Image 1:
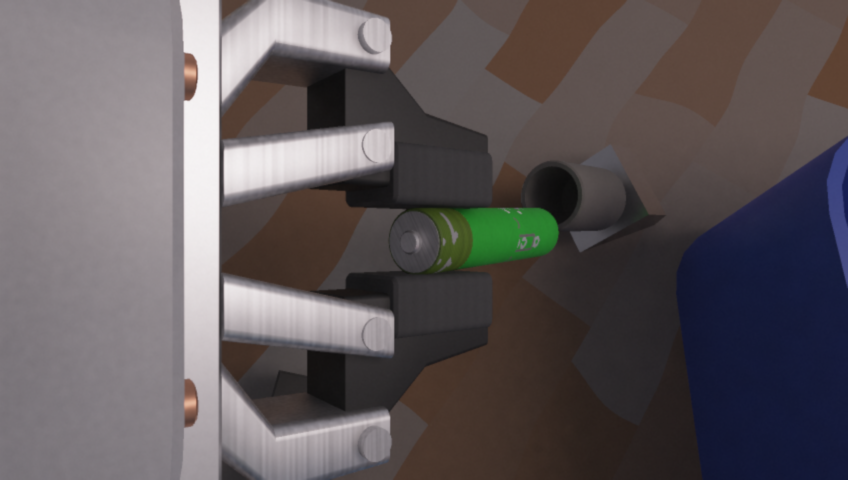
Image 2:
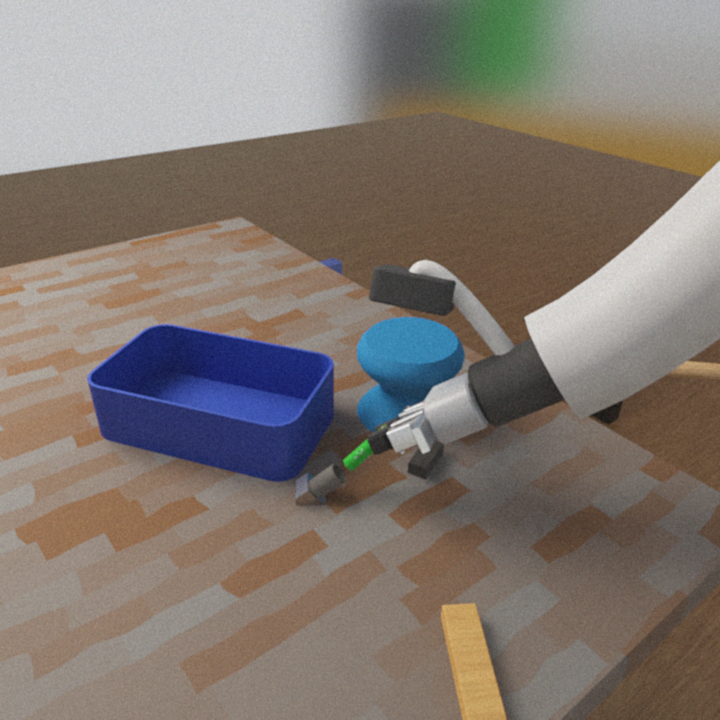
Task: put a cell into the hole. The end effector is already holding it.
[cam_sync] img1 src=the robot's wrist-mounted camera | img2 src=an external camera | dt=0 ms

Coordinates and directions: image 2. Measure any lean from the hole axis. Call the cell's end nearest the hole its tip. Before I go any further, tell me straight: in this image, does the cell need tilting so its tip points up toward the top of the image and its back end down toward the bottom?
Yes
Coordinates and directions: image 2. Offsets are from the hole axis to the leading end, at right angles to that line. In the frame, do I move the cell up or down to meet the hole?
down
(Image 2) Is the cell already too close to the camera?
No
